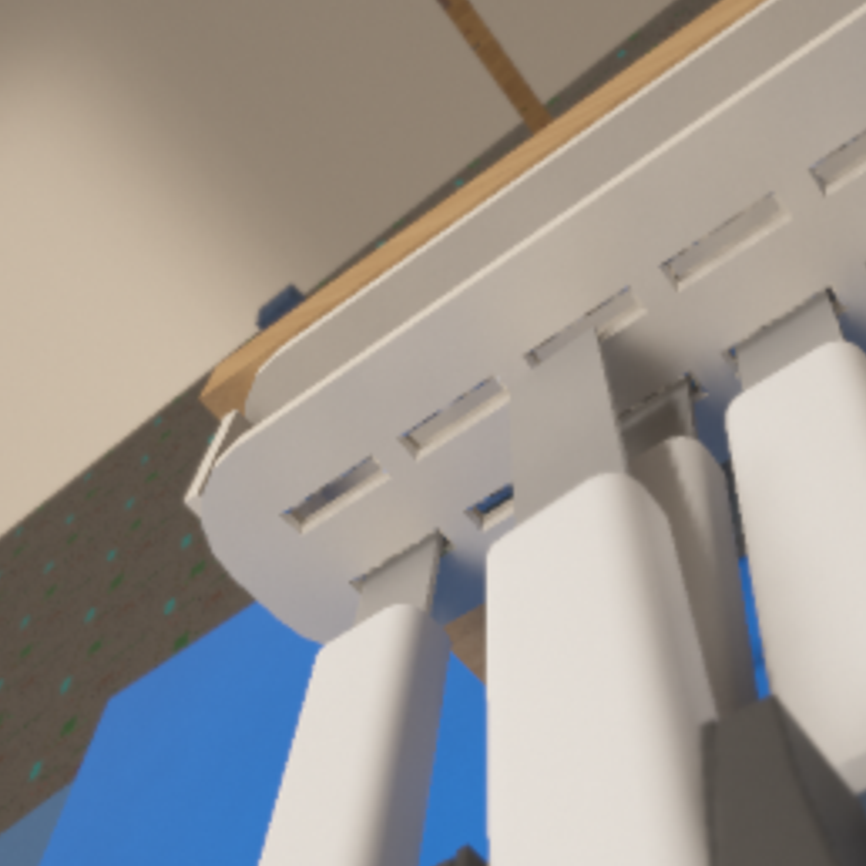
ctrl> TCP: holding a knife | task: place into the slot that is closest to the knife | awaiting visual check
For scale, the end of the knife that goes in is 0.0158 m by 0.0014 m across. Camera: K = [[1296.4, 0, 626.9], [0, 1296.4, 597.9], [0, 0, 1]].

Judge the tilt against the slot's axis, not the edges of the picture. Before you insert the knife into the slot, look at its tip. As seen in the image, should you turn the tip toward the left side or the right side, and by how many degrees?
The right side, 4 degrees
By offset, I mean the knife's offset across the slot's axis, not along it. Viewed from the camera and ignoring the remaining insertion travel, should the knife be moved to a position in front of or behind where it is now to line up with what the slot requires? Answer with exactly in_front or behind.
in_front
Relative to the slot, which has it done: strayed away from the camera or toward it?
away
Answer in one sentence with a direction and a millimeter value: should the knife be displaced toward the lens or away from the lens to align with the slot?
It should be displaced 3.2 mm toward the lens.
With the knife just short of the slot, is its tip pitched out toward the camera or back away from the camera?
Back away from the camera
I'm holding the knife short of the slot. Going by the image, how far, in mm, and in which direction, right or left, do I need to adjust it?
4.5 mm, right
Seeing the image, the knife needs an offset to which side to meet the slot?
The right
